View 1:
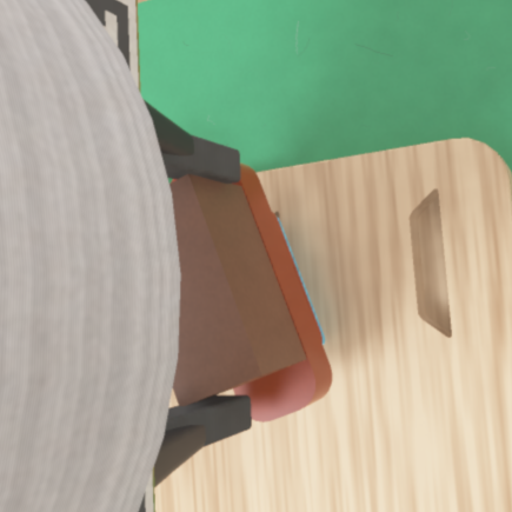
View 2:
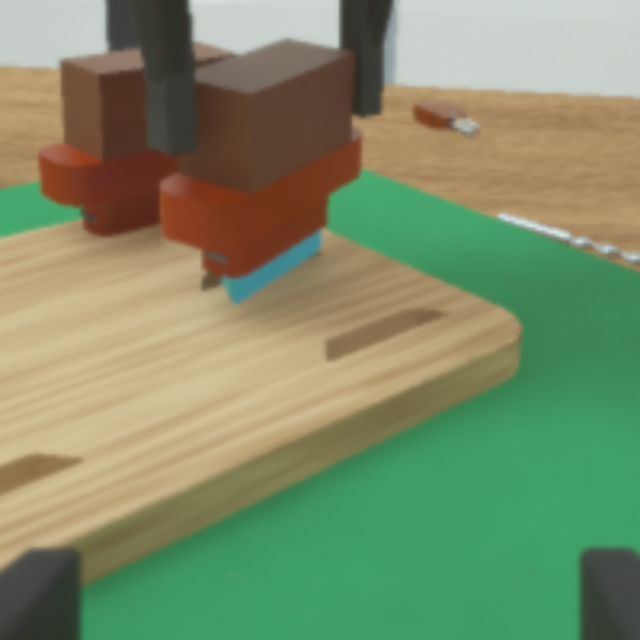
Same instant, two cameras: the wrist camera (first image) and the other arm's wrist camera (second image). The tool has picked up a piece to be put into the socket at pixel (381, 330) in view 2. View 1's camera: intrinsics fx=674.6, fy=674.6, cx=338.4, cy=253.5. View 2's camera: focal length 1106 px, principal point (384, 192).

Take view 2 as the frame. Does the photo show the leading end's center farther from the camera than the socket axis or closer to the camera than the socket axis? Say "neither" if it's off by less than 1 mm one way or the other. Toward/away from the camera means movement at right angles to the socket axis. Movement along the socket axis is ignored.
Farther

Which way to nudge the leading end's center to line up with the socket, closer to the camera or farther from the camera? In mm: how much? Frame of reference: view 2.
Closer, 23.8 mm

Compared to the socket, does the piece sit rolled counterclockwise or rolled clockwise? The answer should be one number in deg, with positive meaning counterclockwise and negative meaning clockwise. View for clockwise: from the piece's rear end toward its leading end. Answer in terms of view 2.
17.0

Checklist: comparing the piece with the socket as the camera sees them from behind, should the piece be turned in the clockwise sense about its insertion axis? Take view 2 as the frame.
Yes

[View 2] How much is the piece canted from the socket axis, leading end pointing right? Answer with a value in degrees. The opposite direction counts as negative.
-0.5

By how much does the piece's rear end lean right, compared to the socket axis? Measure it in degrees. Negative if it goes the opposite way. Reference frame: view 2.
0.5

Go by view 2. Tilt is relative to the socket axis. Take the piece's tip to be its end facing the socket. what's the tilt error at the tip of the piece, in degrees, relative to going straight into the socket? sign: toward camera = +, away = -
-3.0°
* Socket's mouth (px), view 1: (429, 263)
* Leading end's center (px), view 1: (290, 283)
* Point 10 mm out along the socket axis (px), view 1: (416, 262)
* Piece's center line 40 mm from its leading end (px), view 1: (199, 289)
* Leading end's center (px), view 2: (267, 272)
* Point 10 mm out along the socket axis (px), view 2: (383, 281)
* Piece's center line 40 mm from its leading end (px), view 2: (270, 88)
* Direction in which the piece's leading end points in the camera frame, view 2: [-0.06, 0.92, 0.38]
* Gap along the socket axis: 0.9 mm
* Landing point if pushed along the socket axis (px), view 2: (267, 276)
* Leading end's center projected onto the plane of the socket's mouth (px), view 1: (292, 283)

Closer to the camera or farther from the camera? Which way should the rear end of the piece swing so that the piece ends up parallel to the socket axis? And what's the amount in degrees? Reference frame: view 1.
Farther, 2.8 degrees
